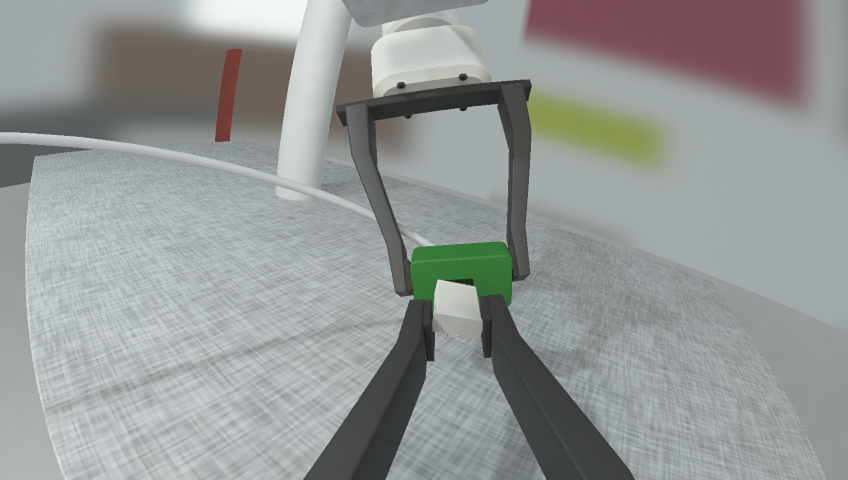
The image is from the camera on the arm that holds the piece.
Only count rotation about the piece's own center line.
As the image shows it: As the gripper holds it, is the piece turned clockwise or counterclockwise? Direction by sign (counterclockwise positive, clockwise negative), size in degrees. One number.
-16

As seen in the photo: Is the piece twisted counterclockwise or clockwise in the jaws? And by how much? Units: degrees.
clockwise, 16°

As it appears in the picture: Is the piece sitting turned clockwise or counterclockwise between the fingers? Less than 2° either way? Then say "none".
clockwise

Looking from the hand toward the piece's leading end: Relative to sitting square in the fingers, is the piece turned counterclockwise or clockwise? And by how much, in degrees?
clockwise, 16°
